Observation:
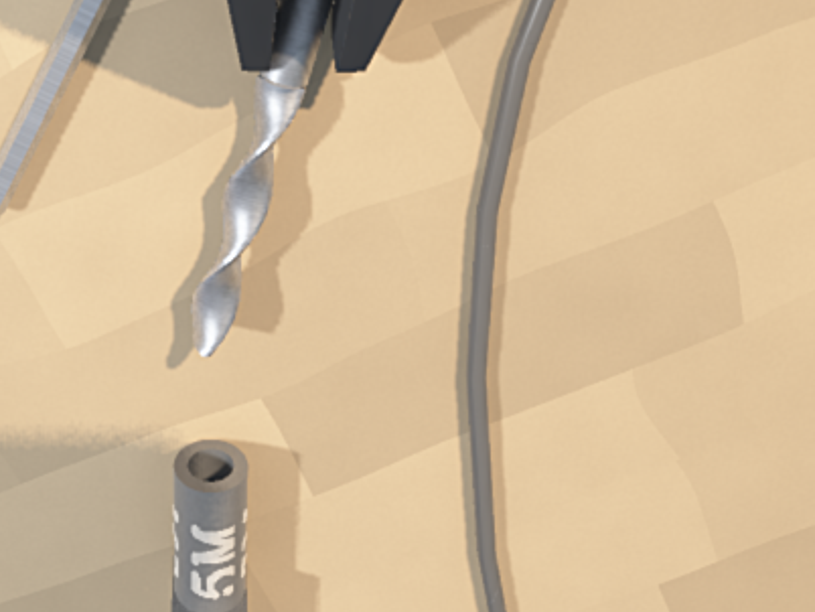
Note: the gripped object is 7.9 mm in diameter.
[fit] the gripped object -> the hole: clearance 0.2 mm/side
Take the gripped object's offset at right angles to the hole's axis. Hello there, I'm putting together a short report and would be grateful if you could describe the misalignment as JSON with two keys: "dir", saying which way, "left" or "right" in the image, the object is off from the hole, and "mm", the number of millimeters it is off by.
{"dir": "left", "mm": 1.5}
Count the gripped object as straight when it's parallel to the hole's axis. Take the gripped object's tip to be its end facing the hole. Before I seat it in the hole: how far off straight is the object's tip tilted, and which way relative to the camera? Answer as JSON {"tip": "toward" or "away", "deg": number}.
{"tip": "toward", "deg": 2}
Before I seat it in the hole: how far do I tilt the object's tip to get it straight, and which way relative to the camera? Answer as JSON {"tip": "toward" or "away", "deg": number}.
{"tip": "away", "deg": 2}
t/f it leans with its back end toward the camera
false
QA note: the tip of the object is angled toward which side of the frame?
Left
